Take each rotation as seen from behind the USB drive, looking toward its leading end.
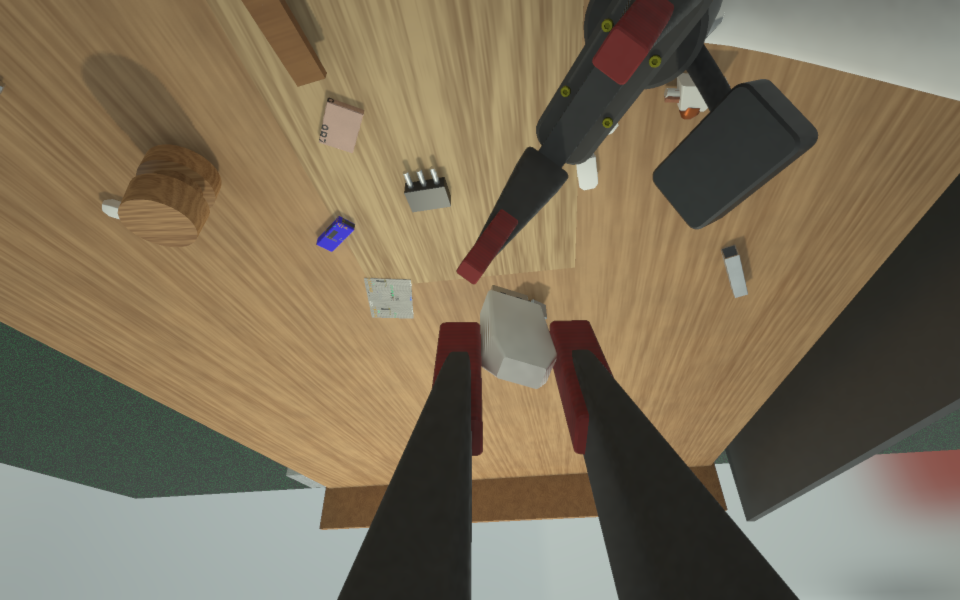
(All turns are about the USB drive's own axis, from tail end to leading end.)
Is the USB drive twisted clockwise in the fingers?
yes

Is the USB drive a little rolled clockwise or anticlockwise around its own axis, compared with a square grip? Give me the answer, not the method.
clockwise
